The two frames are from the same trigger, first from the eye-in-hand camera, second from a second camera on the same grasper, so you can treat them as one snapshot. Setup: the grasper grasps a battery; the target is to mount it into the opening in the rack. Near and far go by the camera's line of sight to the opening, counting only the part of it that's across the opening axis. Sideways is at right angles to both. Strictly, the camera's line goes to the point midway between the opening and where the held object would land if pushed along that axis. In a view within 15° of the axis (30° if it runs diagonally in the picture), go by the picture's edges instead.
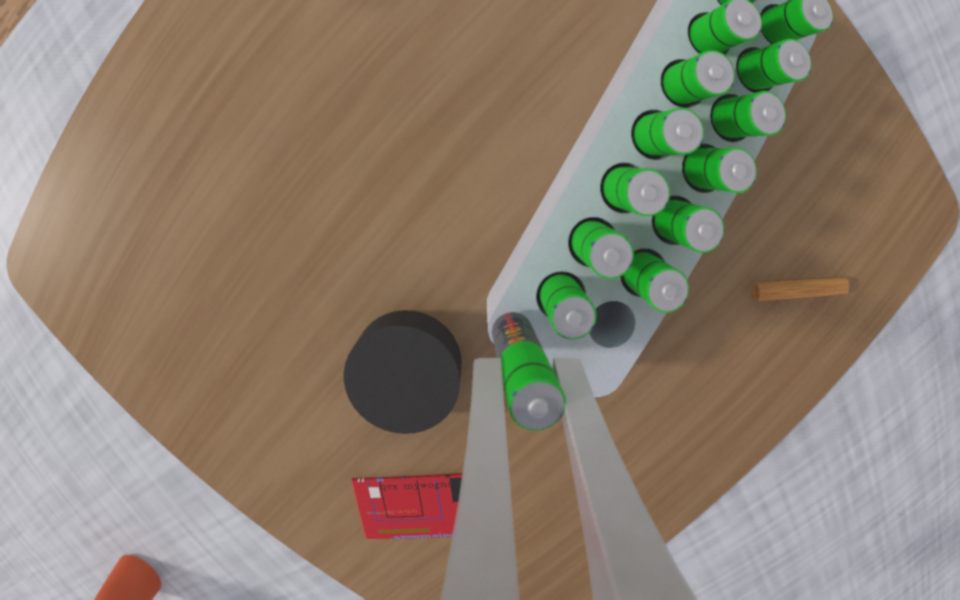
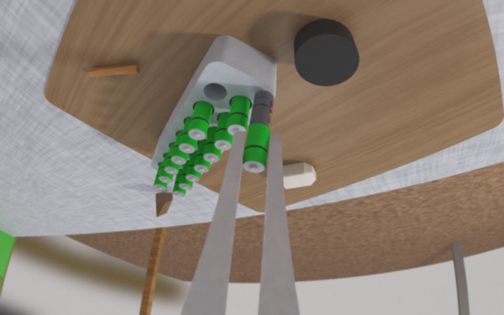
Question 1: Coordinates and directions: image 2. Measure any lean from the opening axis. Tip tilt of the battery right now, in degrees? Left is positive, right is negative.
-3°
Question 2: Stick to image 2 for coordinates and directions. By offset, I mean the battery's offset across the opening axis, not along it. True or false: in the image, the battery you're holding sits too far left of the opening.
False
